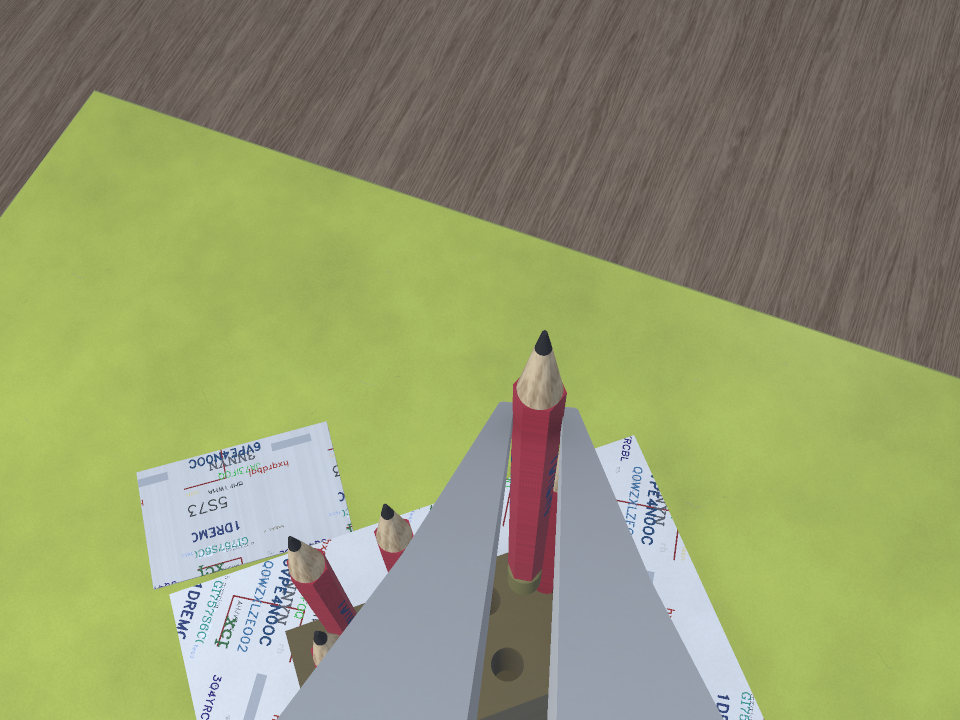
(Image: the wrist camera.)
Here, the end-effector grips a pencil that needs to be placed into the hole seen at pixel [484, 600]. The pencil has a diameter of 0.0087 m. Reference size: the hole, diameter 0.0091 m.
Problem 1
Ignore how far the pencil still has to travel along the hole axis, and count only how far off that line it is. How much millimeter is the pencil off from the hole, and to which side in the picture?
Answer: 11 mm to the right
